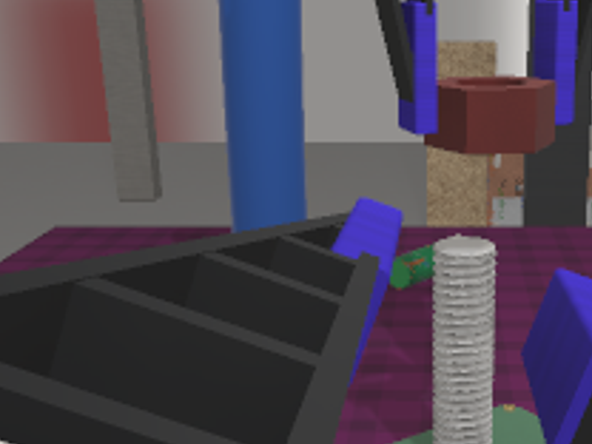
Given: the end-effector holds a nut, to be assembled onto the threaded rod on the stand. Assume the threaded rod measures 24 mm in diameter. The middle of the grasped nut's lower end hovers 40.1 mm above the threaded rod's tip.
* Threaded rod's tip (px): [464, 244]
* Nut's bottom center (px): [489, 144]
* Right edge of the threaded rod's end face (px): [493, 245]
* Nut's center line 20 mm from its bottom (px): [490, 83]
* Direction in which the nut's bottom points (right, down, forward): [0.01, 0.95, 0.32]
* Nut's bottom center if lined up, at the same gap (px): [465, 135]
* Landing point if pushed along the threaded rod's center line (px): [487, 257]
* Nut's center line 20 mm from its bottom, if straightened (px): [490, 83]
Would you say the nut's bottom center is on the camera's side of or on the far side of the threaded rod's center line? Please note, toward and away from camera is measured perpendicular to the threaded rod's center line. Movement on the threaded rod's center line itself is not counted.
Camera's side
